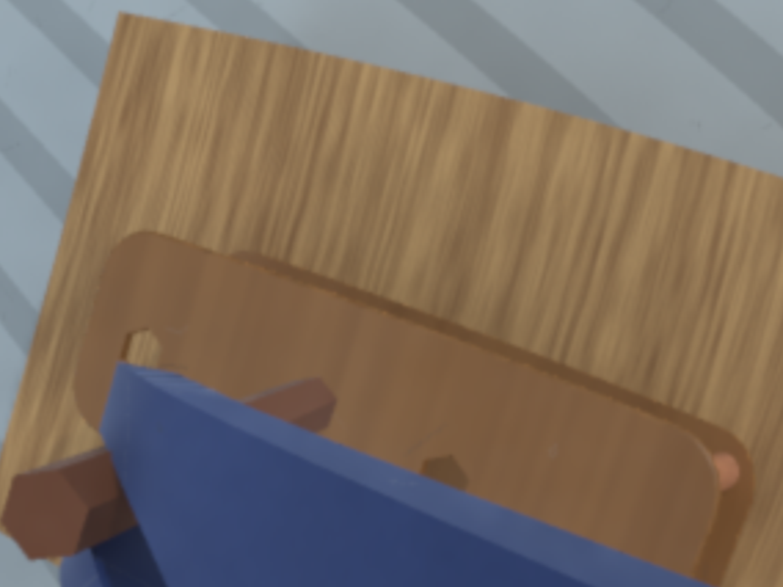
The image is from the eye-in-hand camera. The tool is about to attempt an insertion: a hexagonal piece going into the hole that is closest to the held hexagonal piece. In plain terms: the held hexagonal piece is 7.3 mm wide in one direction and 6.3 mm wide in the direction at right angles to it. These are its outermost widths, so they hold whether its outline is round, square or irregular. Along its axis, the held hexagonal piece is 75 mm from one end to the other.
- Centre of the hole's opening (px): (441, 484)
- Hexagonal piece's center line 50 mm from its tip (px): (168, 464)
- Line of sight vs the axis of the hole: 22°
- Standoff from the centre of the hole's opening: 0.0163 m
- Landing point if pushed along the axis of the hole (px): (366, 405)
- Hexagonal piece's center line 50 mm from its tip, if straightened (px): (56, 395)
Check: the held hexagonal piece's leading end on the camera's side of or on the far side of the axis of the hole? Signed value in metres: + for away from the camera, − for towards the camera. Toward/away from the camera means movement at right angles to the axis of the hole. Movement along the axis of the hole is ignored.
0.0109
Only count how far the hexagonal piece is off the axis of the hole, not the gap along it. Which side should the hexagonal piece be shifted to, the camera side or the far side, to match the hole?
The camera side, 10.9 mm.
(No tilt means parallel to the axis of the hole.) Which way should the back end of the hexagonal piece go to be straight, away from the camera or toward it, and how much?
Away from the camera, 13 degrees.
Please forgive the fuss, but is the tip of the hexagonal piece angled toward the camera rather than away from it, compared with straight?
No
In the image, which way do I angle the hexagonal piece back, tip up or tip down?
Tip down
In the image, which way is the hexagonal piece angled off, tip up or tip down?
Tip up
